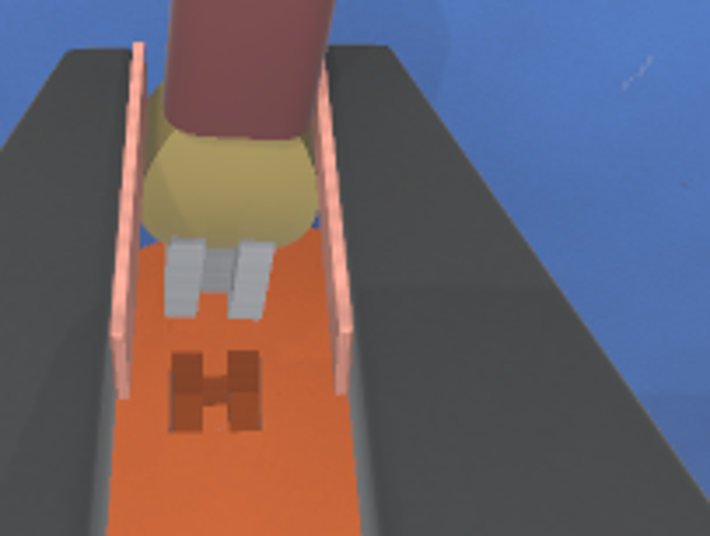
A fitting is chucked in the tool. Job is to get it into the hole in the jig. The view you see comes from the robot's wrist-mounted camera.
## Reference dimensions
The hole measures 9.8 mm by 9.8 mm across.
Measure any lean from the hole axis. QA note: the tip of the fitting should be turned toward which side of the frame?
Right
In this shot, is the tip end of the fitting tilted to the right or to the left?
It's tilted to the left.
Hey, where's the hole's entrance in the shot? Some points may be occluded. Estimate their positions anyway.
(215, 390)
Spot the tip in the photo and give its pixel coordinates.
(212, 279)
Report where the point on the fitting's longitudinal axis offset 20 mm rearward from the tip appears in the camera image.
(231, 142)
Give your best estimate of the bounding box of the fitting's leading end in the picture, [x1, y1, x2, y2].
[165, 241, 258, 319]
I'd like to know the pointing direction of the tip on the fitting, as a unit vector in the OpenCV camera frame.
[-0.11, 0.77, 0.63]
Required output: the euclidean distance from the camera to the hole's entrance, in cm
14.7 cm
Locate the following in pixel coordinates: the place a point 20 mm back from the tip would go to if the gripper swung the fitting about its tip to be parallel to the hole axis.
(208, 141)
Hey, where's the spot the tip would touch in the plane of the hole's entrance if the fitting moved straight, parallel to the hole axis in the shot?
(215, 389)
